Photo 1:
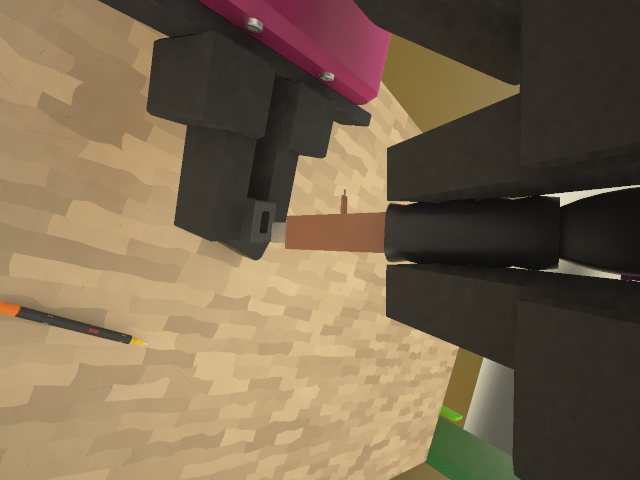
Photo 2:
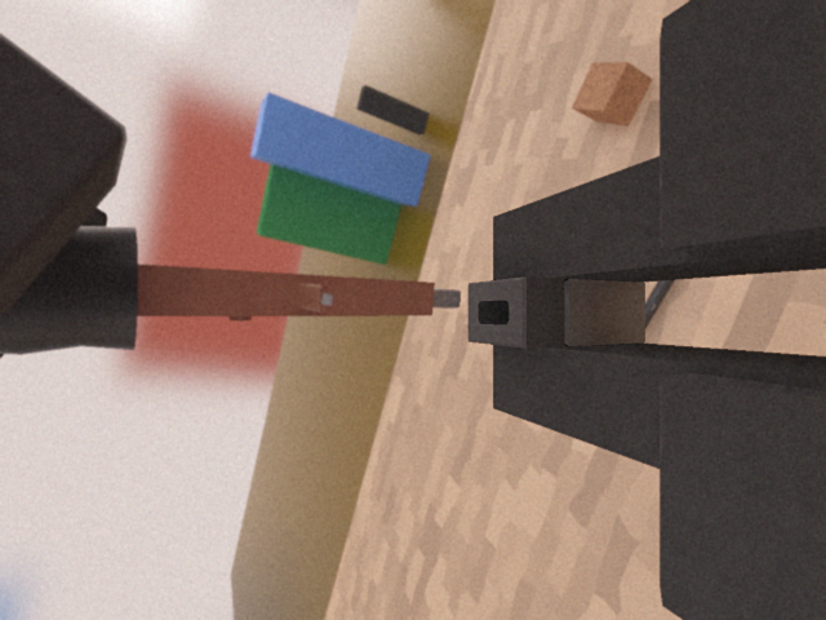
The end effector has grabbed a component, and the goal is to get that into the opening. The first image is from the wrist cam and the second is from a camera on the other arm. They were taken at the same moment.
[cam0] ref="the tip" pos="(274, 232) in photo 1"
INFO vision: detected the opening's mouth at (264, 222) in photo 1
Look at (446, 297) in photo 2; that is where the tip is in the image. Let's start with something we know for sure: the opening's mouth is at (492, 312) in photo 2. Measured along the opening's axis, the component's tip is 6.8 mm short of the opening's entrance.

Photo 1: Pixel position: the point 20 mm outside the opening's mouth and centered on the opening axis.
(313, 233)
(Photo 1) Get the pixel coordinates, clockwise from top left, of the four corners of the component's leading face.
(272, 222), (277, 223), (276, 243), (270, 242)
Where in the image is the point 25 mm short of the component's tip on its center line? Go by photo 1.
(343, 233)
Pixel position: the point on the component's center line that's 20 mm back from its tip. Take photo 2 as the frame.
(321, 293)
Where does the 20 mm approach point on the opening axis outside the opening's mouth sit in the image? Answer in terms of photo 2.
(367, 312)
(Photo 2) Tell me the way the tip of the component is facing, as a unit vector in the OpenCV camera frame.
[0.80, 0.00, 0.60]
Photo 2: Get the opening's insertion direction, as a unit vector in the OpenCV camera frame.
[0.90, 0.00, 0.45]
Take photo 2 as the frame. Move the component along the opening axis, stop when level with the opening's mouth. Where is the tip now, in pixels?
(483, 298)
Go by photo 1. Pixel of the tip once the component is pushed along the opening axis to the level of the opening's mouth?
(259, 229)
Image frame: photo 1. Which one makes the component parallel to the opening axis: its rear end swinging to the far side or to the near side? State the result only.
far side
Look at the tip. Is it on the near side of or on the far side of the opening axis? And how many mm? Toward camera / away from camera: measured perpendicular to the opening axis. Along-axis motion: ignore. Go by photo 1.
near side, 1.8 mm
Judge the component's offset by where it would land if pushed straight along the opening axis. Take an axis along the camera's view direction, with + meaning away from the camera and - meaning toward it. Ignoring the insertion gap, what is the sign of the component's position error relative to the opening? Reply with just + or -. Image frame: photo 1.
-
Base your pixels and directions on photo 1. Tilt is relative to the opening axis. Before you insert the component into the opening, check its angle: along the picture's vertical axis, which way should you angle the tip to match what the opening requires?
Up
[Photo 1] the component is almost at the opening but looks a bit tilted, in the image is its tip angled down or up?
its tip is angled down.
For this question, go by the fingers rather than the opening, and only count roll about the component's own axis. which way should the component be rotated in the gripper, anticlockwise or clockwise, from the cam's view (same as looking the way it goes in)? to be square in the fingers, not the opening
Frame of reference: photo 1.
anticlockwise
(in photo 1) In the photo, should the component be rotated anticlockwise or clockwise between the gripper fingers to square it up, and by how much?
It should be rotated 6° anticlockwise between the fingers.
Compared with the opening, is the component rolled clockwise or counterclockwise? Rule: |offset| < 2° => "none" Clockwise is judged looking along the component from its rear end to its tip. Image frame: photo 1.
clockwise
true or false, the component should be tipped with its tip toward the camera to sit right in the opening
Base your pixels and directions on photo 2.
true
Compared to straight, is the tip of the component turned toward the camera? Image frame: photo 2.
No
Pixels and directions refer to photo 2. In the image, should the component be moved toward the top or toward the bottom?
Bottom
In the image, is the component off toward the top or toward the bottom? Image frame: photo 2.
Top
